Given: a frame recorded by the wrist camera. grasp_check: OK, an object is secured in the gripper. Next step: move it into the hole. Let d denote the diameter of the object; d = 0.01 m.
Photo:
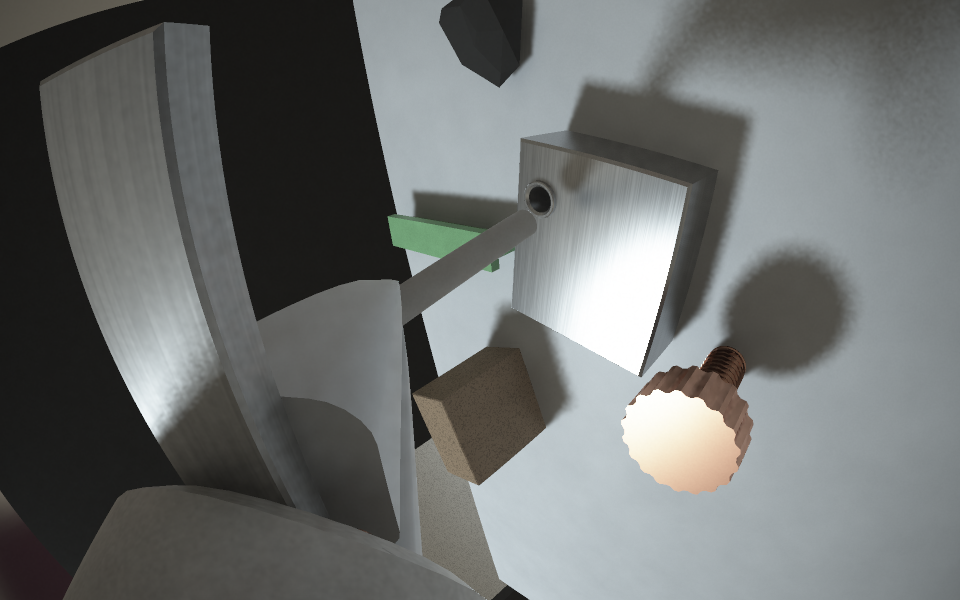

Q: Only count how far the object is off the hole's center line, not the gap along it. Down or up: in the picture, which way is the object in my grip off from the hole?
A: down

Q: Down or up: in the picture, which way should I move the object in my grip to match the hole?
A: up

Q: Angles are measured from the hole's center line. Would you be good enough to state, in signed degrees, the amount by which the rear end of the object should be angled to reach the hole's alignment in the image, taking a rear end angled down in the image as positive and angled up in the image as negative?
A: -7°

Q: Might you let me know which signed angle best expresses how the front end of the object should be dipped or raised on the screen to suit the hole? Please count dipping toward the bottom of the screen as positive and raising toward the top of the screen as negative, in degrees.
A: +7°

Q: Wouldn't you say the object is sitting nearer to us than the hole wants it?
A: Yes
